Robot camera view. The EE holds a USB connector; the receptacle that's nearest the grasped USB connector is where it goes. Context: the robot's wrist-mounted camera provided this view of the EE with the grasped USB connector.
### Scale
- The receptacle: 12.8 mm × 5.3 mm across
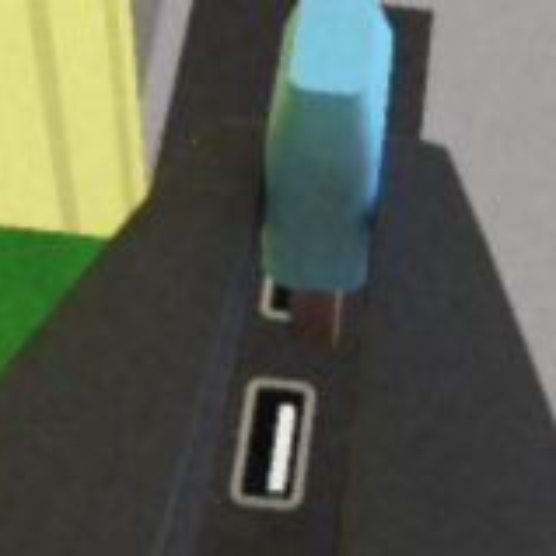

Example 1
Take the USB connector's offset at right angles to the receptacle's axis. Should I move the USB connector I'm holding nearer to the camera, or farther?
I should move it nearer.

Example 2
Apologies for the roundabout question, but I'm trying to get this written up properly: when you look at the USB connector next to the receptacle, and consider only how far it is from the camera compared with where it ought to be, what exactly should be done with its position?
Move it closer to the camera

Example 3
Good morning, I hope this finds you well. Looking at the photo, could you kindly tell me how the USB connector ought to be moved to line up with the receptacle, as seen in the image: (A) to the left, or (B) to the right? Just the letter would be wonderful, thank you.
A

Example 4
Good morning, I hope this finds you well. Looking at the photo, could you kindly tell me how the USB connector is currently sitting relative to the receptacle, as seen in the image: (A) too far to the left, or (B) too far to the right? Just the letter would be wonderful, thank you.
B
